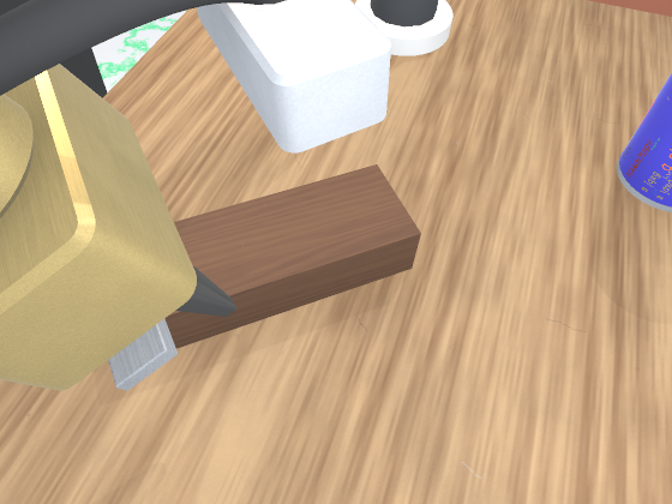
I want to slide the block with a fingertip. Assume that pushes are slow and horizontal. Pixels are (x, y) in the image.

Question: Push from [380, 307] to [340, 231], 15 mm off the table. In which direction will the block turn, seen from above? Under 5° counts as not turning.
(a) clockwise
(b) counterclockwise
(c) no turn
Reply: b
